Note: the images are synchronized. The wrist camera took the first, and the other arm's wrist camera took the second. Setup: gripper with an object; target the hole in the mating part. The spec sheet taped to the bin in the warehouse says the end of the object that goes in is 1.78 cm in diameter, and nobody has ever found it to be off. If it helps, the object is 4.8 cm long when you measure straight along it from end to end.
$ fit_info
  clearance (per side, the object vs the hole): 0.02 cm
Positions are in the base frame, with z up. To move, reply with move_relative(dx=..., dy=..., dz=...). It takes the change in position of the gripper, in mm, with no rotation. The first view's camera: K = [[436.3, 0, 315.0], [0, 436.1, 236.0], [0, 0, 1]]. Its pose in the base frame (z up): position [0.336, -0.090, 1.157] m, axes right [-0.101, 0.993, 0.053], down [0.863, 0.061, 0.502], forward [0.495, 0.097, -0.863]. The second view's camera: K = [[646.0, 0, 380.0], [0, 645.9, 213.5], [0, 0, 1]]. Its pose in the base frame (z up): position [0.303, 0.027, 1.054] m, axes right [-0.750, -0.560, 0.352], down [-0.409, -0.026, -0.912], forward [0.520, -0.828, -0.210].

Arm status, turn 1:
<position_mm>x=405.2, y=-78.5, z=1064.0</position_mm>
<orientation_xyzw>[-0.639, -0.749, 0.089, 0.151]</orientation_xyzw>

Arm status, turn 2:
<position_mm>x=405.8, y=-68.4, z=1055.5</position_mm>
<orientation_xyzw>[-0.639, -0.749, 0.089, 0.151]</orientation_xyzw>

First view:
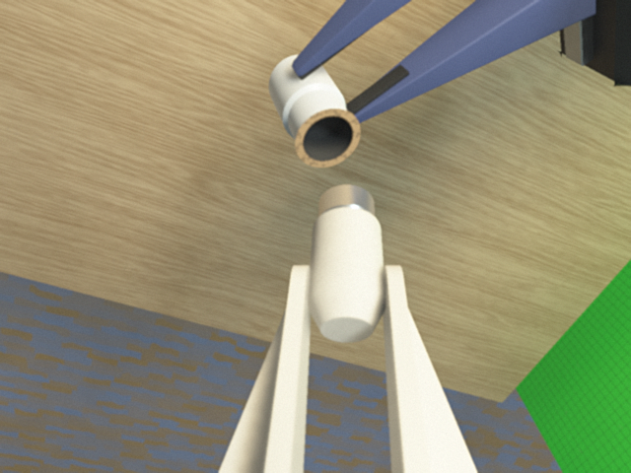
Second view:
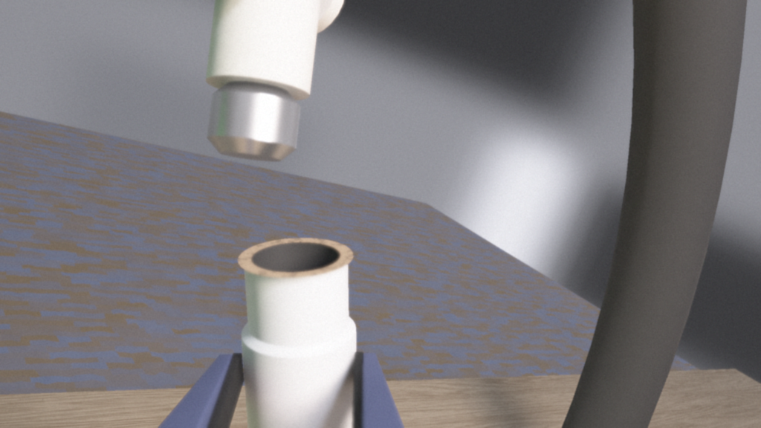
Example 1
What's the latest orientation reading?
[-0.639, -0.749, 0.089, 0.151]
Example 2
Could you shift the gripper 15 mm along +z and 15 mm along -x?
move_relative(dx=-15.0, dy=0.0, dz=15.0)
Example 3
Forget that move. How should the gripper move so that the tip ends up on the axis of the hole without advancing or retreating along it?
move_relative(dx=-9.8, dy=-1.3, dz=2.9)
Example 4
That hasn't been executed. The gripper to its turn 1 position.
move_relative(dx=-0.6, dy=-10.1, dz=8.5)
